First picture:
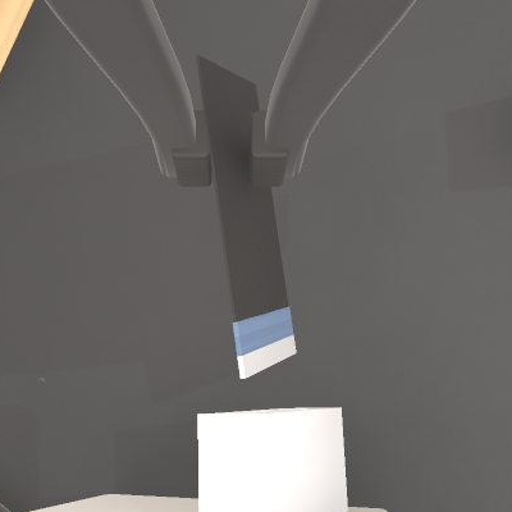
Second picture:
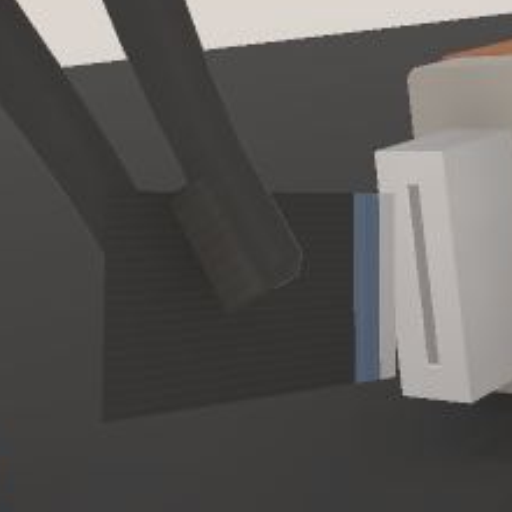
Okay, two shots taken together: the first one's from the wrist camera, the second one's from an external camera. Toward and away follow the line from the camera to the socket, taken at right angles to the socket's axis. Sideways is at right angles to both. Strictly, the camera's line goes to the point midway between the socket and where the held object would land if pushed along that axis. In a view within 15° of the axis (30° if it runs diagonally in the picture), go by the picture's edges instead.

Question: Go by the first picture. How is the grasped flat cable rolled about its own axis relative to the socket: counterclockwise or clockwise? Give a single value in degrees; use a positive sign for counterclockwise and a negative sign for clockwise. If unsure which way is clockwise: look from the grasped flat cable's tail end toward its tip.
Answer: 1

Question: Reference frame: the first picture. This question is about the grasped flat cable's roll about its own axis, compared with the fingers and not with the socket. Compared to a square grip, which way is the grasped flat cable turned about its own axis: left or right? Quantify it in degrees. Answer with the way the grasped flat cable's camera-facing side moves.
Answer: 25 degrees left

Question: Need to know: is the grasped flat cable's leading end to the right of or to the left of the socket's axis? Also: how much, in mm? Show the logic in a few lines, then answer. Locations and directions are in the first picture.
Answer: Tip at (271, 364), socket at (277, 410)
Gap along the axis ≈ 8.6 mm
Pushed straight in, it lands at (272, 410)
Its miss has a component of 4.7 px left
Scale that way ≈ 5.2 px/mm
Offset = 4.7 / 5.2 = 0.9 mm
Final answer: 0.9 mm left

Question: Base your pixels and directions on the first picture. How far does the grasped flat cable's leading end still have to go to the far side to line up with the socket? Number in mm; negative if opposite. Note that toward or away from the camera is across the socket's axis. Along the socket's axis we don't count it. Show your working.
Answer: The first picture: tip at (271, 364), socket at (277, 410)
The second picture: tip at (392, 284), socket at (422, 275)
Let g be the gap along the axis, d the offset away from the first picture's camera, and s the offset to the right in the first picture
s ≈ -0.9 mm
In the first picture it looks 8.6 mm out along the axis: 1.0 g + 0.02 d = 8.6
In the second picture it looks -0.6 mm across the axis (down is positive): 1.0 d + 0.05 s = -0.6
Solving: g = 8.6 mm, d = -0.6 mm
Final answer: 0.6

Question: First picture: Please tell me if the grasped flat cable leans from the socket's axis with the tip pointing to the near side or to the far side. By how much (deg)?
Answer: 10 degrees to the far side

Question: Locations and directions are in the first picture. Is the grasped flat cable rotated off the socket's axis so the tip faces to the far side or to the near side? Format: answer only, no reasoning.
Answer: far side

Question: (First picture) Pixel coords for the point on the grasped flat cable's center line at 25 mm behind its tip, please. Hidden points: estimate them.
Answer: (252, 238)

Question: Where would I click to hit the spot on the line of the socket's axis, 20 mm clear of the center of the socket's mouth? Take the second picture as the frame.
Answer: (343, 309)

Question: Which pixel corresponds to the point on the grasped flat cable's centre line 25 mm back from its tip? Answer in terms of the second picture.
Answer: (287, 292)

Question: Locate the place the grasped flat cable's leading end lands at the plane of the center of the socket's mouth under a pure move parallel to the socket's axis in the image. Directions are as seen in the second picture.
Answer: (424, 270)
